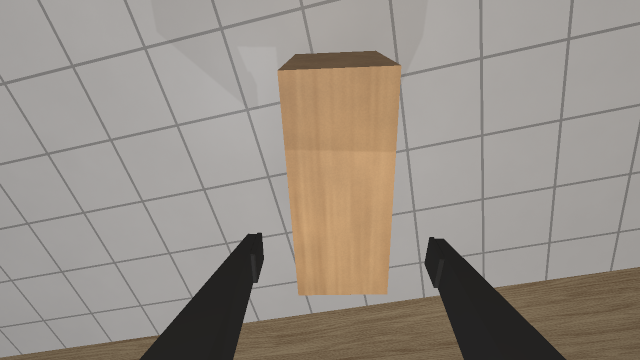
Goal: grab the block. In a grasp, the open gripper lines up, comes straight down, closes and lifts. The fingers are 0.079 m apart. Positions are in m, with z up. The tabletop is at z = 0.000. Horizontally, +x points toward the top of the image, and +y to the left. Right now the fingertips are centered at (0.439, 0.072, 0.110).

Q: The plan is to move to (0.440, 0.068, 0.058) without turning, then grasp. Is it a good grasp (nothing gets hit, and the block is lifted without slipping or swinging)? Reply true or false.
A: true

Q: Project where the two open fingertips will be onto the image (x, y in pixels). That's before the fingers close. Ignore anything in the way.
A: (284, 194) and (410, 197)

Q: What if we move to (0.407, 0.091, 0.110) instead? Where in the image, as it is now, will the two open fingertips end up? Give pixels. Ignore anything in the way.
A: (232, 294) and (381, 299)

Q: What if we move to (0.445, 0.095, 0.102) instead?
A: (219, 224) and (376, 228)

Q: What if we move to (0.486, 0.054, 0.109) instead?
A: (296, 154) and (483, 158)

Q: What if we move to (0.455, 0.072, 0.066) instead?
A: (274, 178) and (409, 181)

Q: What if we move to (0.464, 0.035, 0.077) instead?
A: (338, 172) and (485, 175)

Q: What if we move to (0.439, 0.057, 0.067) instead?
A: (300, 202) and (431, 205)

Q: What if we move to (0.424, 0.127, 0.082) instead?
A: (180, 235) and (314, 239)
